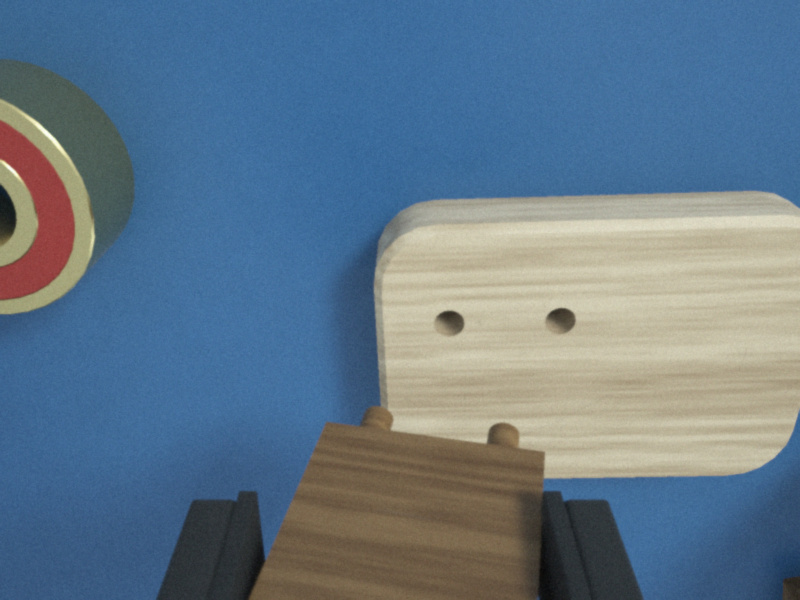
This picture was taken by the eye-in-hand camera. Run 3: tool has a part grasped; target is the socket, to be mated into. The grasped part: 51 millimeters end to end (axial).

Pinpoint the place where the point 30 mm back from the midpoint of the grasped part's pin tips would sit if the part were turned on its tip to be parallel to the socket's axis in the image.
(448,569)

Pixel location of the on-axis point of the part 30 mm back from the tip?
(405,576)

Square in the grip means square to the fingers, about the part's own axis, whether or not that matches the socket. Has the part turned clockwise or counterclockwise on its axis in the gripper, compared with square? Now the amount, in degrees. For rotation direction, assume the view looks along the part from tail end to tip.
counterclockwise, 0.5°

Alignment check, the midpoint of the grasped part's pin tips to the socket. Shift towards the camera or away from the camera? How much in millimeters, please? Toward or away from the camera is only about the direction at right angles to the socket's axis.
towards, 4.4 mm

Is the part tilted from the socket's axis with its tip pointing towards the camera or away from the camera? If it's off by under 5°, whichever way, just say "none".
none

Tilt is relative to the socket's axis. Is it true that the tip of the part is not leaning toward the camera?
No

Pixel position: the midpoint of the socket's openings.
(504,322)

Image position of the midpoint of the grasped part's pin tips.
(440,423)

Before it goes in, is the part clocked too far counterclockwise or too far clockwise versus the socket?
clockwise

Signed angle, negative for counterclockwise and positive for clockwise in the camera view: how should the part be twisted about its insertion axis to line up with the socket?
-2.0°

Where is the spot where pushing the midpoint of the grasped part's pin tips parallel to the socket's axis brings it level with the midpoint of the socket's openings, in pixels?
(436,351)

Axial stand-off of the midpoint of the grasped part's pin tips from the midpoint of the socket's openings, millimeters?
22.3 mm

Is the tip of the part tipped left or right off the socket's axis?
right
